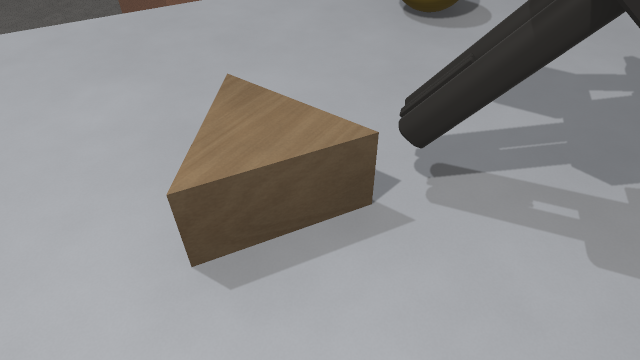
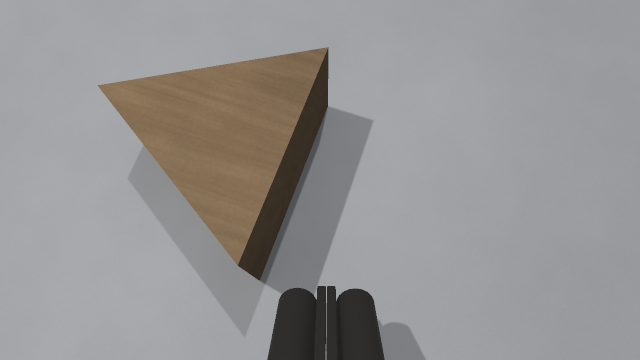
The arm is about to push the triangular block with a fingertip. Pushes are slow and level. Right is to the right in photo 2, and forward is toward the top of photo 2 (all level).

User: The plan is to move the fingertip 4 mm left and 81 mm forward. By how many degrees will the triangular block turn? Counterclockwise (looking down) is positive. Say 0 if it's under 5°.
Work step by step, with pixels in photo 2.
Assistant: The push goes from [326, 307] to [312, 64].
In photo 2, it goes mostly up.
The center of mass is at [234, 149]. Projected to the push's height, it's at [229, 139].
The push's line passes right of the center of mass.
Pushing up, right of the center of mass, turns it counterclockwise.
Answer: 18

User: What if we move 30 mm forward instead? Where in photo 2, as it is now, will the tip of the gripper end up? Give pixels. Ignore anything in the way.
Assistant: [325, 205]
